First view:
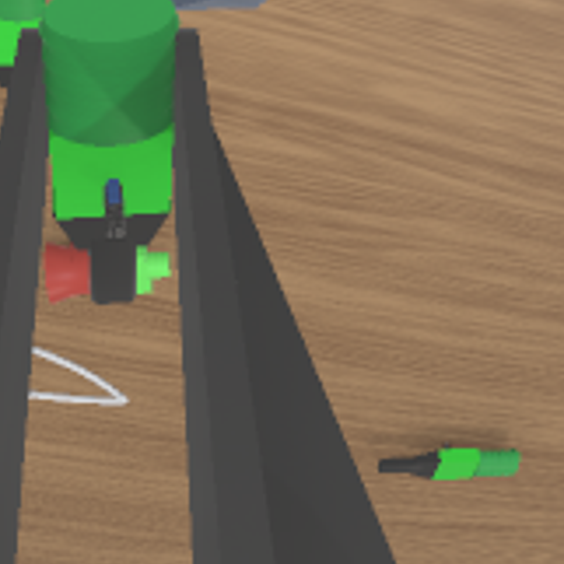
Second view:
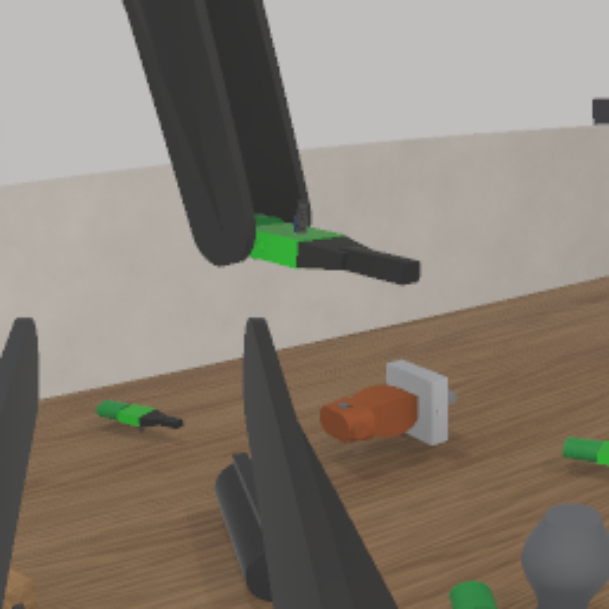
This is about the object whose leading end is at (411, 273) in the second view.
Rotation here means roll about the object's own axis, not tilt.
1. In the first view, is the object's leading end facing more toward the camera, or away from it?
Away
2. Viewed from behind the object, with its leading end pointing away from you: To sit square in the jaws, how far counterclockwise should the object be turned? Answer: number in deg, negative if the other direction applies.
-4
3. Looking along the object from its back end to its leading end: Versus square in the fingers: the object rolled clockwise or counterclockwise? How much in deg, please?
Counterclockwise, 4°
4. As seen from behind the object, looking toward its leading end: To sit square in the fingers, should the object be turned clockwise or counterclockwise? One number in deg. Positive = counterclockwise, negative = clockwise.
-4
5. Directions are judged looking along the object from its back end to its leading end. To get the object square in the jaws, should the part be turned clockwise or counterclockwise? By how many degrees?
Clockwise, 4°
